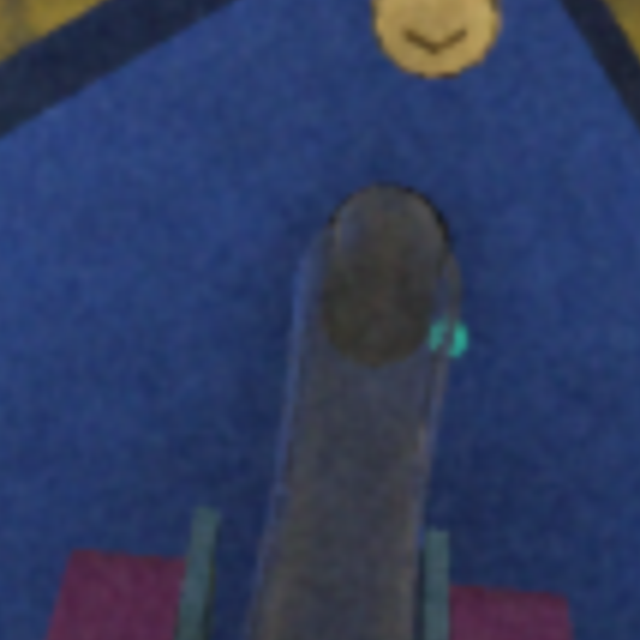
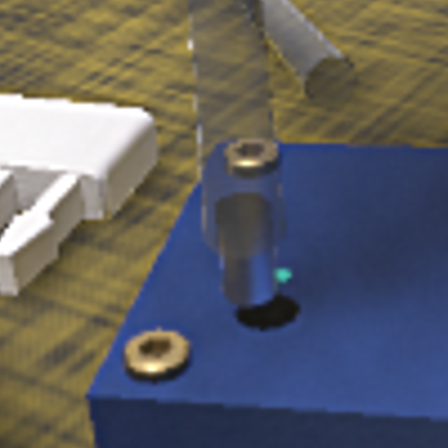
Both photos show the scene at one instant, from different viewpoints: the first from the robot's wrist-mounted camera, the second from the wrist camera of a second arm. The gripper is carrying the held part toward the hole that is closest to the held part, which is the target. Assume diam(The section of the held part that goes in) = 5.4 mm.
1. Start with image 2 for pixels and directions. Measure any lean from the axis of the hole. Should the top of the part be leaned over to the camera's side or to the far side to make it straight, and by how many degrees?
To the far side, 2 degrees.
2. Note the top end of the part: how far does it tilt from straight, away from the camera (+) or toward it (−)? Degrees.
-2°
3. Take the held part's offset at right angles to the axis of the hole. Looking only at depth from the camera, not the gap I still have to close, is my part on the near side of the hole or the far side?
It's on the near side.
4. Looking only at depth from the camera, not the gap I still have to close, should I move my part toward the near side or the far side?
Toward the far side.
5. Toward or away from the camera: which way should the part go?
Away from the camera
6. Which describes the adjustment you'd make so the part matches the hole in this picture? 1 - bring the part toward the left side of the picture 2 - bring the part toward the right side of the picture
2
